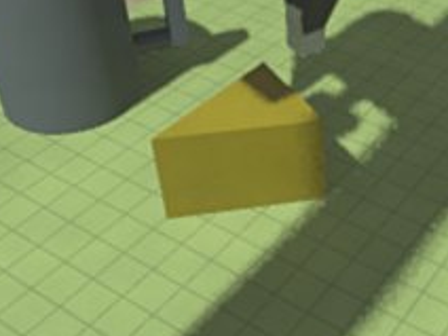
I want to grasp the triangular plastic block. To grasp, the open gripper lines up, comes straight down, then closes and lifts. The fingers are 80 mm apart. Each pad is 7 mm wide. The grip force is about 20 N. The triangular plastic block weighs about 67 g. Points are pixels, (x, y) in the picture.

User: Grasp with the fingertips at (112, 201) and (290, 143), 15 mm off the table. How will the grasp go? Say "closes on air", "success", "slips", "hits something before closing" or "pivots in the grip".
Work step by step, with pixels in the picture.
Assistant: Way in: a finger hits the triangular plastic block at (285, 86).
Answer: hits something before closing
